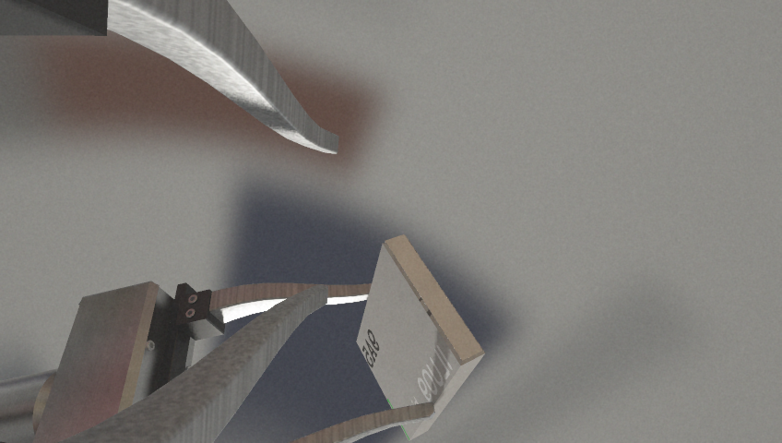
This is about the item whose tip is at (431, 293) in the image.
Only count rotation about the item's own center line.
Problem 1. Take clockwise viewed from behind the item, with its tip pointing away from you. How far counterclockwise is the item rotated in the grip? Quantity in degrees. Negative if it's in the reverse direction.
-23
